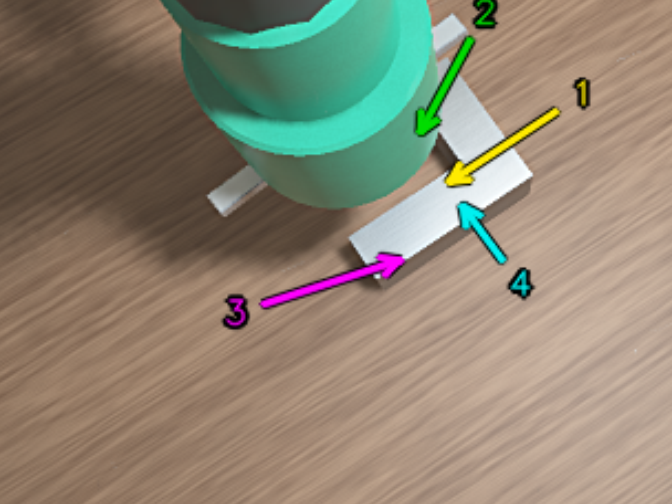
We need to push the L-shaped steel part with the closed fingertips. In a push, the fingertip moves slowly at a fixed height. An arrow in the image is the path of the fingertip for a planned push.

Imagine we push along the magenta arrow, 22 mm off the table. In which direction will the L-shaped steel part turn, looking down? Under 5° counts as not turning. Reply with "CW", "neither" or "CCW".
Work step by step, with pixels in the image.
The push goes from (264, 304) to (399, 260).
In the image, it goes mostly right.
The center of mass is at (447, 181).
The push's line passes below the center of mass.
Pushing right, below the center of mass, turns it counterclockwise.
Answer: CCW
